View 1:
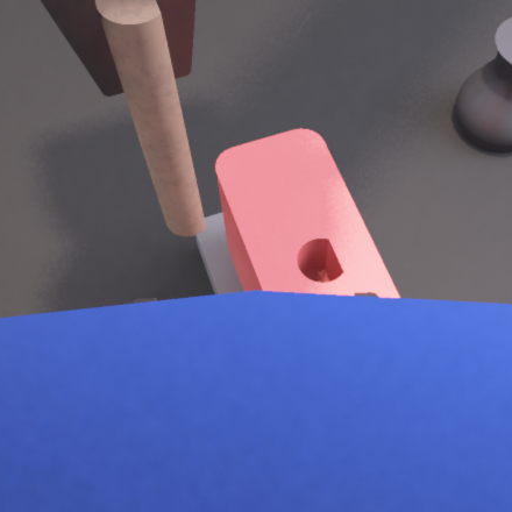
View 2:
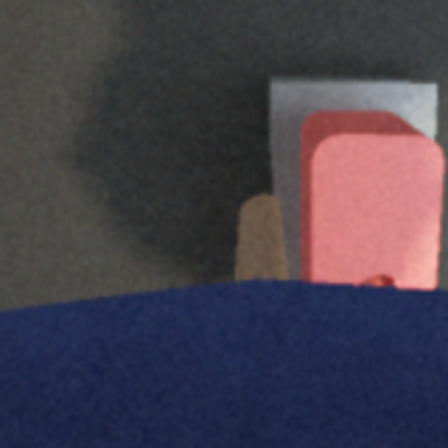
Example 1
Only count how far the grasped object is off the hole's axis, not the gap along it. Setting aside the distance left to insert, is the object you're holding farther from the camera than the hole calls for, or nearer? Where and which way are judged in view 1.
Farther
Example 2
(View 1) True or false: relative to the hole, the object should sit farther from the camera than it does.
False
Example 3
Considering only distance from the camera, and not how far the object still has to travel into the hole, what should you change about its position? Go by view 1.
Move it closer to the camera
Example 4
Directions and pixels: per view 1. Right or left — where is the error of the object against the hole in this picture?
Left
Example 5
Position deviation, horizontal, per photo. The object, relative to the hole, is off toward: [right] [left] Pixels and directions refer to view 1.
Left
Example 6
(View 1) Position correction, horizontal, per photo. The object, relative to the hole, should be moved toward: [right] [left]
Right
